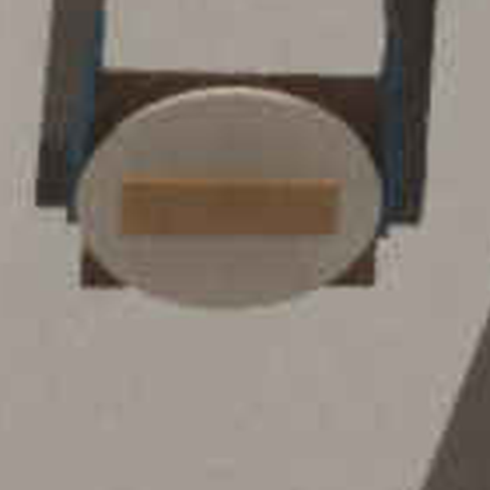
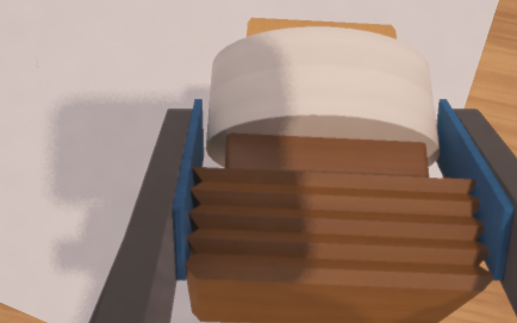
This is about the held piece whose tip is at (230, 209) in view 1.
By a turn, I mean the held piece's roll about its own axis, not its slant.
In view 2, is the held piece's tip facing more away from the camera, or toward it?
away
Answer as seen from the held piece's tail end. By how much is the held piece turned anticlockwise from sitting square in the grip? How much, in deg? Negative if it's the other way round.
-3
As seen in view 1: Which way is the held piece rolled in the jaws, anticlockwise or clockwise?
anticlockwise
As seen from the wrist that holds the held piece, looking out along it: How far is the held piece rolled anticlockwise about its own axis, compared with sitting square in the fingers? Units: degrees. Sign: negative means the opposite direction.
-3
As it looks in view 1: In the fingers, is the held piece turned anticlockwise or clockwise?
anticlockwise
